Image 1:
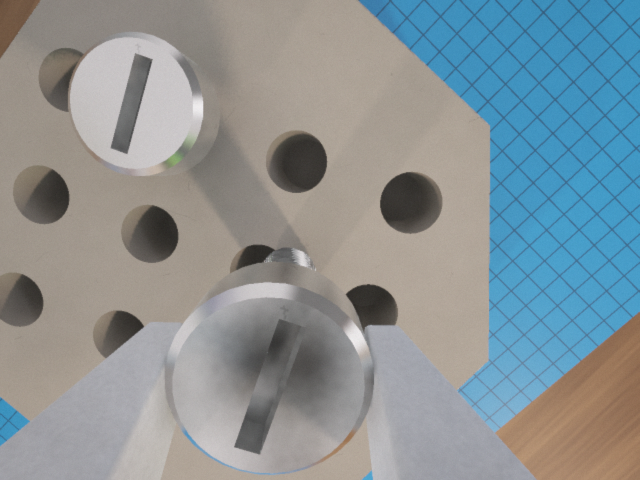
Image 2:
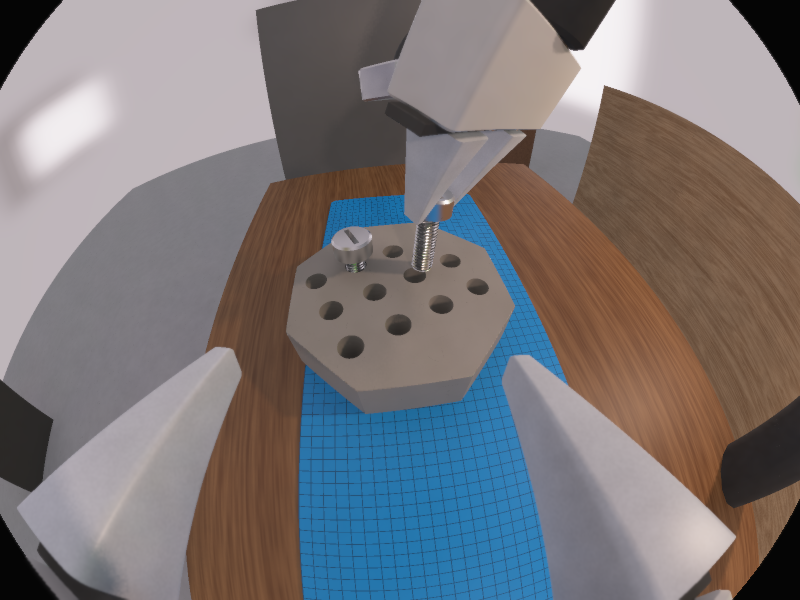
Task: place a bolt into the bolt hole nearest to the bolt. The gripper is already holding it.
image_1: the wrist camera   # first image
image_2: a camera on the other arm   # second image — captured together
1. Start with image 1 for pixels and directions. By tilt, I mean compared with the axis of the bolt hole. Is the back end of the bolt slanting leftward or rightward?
It slants rightward.
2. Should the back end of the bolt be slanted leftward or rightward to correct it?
It should be slanted leftward.
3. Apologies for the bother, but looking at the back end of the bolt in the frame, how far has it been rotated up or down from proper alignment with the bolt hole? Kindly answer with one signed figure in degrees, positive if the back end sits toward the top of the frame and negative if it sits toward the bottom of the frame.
-2°
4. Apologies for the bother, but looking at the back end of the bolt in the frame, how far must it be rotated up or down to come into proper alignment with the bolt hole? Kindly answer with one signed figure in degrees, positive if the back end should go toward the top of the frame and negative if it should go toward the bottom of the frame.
+2°
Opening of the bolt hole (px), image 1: (258, 273)
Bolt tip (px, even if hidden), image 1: (288, 273)
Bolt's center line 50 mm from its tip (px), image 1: (275, 351)
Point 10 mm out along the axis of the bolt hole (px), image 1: (251, 282)
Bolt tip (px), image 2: (421, 266)
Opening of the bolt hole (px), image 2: (414, 275)
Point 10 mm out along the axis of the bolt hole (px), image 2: (415, 265)
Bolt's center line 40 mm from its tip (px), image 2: (428, 221)
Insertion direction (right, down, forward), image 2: [0.02, 0.66, 0.75]
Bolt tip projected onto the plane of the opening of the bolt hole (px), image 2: (421, 268)
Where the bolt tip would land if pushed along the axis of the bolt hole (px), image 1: (289, 271)
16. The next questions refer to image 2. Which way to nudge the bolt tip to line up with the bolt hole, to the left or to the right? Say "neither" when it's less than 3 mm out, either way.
Left
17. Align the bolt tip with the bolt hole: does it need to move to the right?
No
